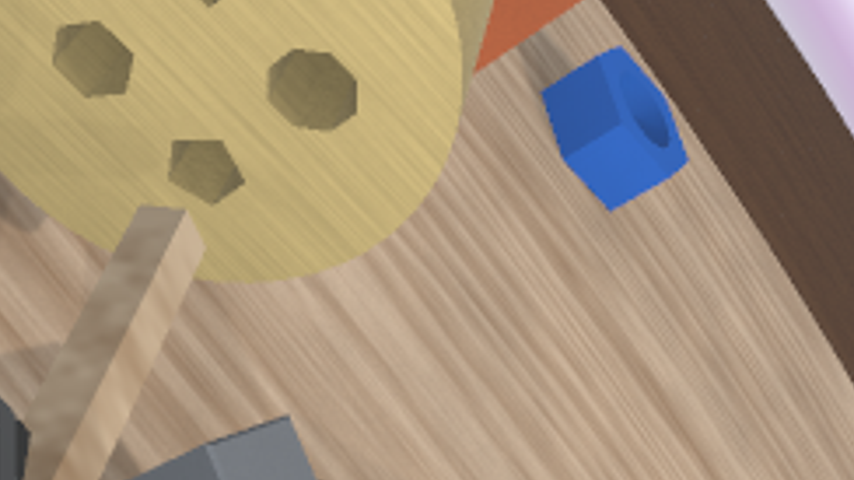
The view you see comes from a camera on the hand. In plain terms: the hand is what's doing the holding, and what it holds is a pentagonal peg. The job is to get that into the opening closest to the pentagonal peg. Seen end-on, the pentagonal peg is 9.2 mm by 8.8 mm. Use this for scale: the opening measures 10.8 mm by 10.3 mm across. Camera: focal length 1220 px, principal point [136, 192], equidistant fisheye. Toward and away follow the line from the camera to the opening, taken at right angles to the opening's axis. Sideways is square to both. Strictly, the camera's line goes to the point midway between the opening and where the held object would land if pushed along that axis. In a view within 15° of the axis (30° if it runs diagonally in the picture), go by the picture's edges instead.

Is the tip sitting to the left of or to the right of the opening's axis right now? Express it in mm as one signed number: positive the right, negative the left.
0.0
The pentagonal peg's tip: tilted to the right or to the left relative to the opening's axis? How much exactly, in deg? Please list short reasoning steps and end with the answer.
Tip at [167, 232]
30 mm back along its center line: [75, 415]
If it were straight, that would be at [62, 411]
The difference has a component of 13.1 px to the right
At about 10.04 px/mm, that's 13.1 / 10.04 = 1.3 mm
Its tail end leans asin(1.3 / 30) = 2° that way, so its tip points to the left
Final answer: left, 2°
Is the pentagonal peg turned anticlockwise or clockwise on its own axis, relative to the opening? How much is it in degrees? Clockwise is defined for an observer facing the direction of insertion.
clockwise, 6°
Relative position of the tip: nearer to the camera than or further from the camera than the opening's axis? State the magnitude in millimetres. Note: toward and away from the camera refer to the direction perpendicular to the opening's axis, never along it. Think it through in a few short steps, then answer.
Tip at [167, 232], opening at [203, 170]
Gap along the axis ≈ 16.0 mm
Pushed straight in, it lands at [211, 157]
Its miss has a component of 14.9 px nearer to the camera
Scale that way ≈ 6.05 px/mm
Offset = 14.9 / 6.05 = 2.5 mm
Final answer: nearer, 2.5 mm
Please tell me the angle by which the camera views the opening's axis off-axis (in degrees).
40°
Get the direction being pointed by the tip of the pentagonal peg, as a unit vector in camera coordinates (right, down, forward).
[0.32, -0.58, 0.75]
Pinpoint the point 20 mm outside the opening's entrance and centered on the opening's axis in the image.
[147, 266]
